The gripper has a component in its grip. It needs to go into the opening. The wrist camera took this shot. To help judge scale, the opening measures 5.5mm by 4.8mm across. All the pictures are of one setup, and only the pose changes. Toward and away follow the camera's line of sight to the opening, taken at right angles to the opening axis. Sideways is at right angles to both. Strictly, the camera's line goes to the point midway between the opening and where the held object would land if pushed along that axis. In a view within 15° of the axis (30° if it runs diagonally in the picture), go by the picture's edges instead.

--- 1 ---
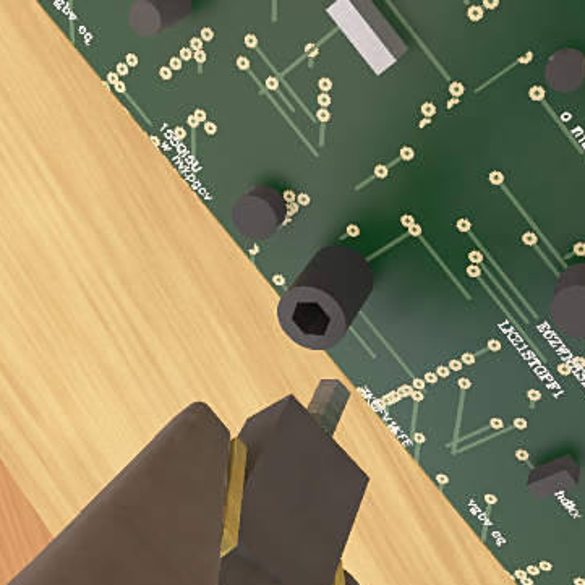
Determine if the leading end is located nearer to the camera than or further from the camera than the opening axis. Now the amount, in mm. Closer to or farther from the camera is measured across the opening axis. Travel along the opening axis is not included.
7.7 mm further
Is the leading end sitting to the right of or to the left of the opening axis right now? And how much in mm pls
7.6 mm right
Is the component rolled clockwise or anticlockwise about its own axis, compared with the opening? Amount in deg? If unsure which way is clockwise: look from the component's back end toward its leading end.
0°
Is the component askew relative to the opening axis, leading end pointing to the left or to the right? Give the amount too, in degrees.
4° left
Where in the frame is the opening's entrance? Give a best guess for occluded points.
(310,318)
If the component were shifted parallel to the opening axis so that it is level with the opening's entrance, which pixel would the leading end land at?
(334,389)
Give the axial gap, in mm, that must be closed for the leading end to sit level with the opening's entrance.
0.5 mm

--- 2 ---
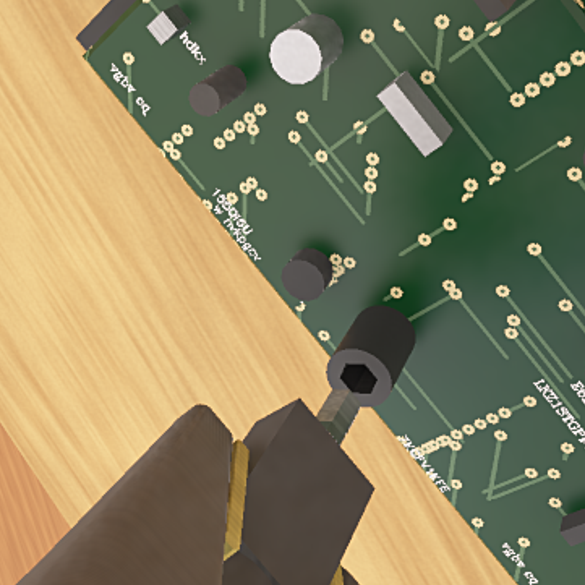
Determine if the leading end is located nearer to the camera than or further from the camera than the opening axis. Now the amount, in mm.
0.0 mm
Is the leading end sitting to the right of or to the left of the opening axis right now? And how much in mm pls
0.0 mm
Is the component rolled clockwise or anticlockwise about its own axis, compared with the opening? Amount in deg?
0°
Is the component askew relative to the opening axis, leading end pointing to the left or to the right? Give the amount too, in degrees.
0°
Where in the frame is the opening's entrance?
(358,378)
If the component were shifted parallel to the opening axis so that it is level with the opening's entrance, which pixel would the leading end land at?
(358,378)
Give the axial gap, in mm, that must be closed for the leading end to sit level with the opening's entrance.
5.8 mm

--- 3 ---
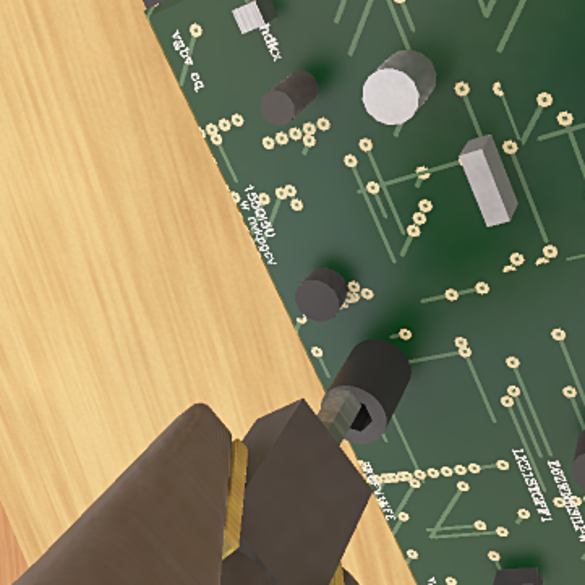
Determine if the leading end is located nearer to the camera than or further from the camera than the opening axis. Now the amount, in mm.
3.3 mm nearer
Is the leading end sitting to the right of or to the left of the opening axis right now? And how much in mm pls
1.9 mm left
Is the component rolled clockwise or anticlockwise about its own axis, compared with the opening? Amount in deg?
13° anticlockwise
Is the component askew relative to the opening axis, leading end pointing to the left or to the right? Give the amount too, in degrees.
0°
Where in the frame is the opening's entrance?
(353,415)
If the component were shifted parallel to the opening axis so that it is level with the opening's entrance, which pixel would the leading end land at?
(350,391)
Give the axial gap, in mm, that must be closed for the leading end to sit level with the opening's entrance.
2.6 mm

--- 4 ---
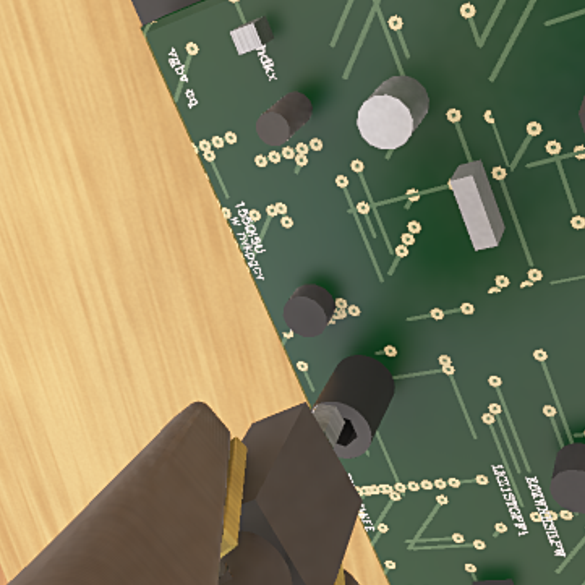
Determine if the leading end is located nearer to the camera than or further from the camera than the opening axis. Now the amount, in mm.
3.3 mm nearer
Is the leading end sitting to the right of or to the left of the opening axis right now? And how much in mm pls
2.1 mm left
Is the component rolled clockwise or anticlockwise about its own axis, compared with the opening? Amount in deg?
9° anticlockwise
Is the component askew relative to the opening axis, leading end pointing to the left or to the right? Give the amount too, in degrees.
2° left
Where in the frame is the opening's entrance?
(338,430)
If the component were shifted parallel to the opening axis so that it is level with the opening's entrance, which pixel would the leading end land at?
(333,406)
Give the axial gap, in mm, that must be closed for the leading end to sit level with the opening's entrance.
2.9 mm

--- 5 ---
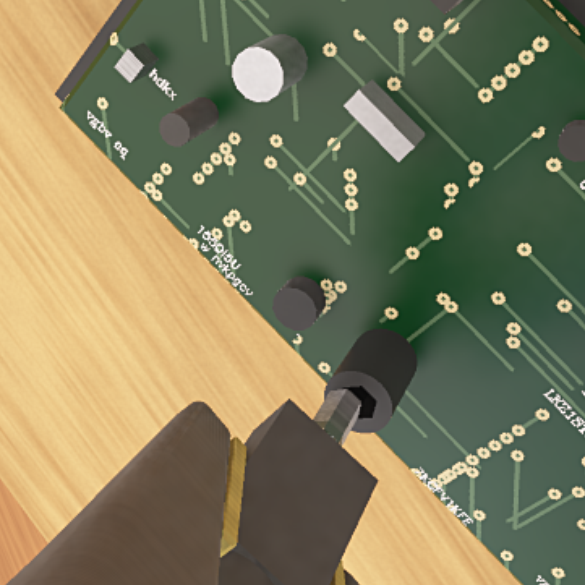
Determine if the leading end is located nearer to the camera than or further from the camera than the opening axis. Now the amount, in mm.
1.0 mm further
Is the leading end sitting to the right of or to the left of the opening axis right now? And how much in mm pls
1.4 mm left
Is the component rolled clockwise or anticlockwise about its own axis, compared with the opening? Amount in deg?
2° anticlockwise
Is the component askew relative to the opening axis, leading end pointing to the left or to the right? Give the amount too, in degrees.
2° left
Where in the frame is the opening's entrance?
(357,402)
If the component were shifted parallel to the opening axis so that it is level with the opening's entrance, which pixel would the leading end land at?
(345,401)
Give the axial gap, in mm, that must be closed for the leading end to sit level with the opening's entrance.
0.3 mm

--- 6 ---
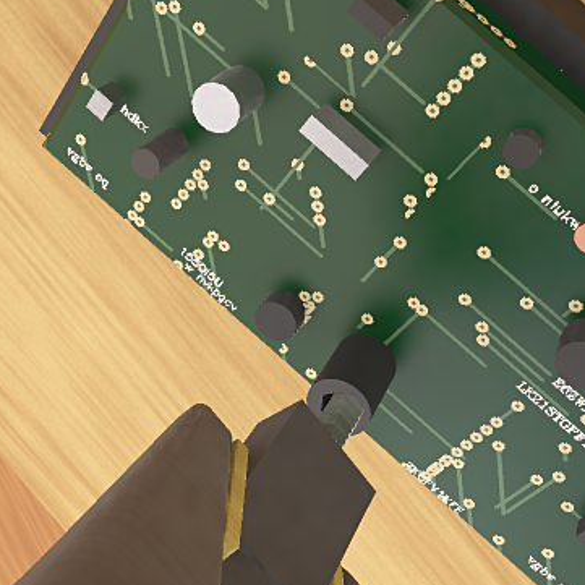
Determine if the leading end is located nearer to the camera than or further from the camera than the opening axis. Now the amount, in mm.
4.8 mm nearer
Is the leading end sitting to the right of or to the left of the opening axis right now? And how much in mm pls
0.9 mm right
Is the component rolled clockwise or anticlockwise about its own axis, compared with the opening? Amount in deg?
12° clockwise
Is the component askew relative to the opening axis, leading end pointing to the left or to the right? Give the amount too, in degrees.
1° right
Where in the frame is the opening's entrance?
(338,407)
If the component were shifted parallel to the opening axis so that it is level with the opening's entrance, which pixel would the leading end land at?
(357,388)
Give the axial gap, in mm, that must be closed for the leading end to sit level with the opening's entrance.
4.3 mm
